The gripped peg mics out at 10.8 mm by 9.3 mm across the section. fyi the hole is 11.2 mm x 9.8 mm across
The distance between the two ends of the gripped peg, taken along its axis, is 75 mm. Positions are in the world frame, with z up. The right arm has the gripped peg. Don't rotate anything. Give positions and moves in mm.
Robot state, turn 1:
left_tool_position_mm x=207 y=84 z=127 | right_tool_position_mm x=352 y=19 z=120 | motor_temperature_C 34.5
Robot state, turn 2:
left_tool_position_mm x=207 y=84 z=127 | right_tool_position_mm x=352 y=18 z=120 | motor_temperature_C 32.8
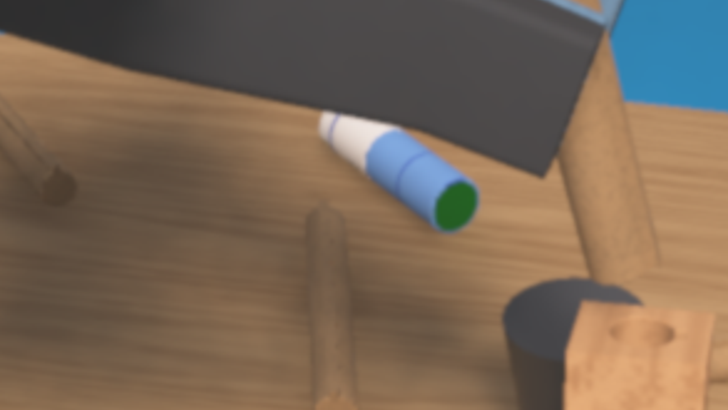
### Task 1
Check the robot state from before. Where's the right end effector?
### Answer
x=352 y=18 z=120
